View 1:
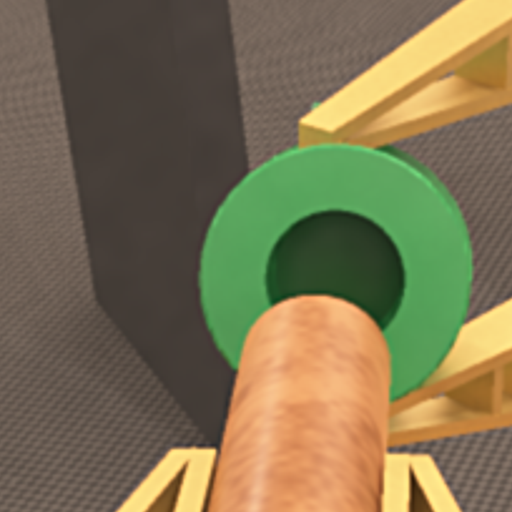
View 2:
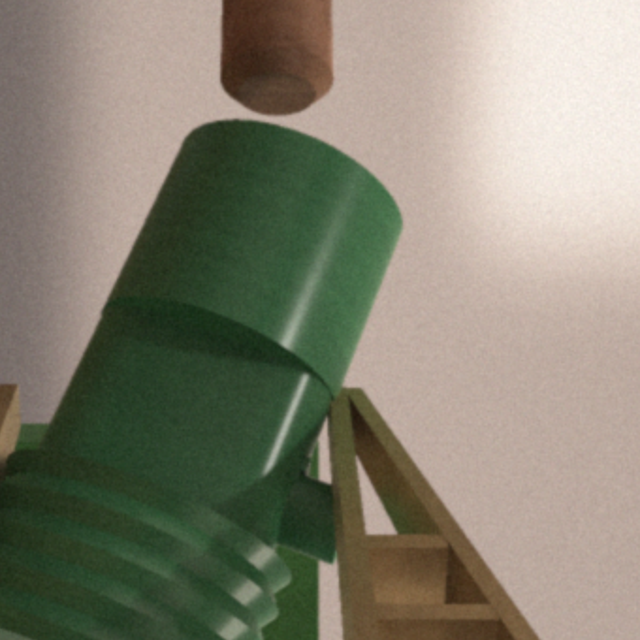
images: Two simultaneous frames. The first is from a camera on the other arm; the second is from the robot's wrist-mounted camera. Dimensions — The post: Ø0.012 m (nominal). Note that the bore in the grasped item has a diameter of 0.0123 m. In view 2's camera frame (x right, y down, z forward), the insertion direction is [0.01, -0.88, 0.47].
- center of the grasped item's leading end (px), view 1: (335, 279)
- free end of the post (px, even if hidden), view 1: (317, 353)
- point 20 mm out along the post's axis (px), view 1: (329, 259)
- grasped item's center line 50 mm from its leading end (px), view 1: (345, 261)
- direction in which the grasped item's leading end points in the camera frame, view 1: [-0.01, 0.03, -1.00]
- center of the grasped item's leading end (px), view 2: (291, 189)
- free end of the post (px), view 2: (276, 94)
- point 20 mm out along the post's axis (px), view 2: (276, 264)
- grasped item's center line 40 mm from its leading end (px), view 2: (131, 558)
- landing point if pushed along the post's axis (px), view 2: (290, 90)
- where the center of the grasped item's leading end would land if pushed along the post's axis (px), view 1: (328, 338)
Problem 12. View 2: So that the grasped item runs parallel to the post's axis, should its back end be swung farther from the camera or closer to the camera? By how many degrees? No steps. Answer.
closer, 1°
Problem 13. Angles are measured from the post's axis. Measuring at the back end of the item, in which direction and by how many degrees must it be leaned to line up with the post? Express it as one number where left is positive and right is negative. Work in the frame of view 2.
-21°
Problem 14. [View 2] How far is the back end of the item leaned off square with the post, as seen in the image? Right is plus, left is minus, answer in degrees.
-21°
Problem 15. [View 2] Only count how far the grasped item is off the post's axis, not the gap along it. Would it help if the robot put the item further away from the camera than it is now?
Yes
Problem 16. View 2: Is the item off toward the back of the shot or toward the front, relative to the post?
Toward the front
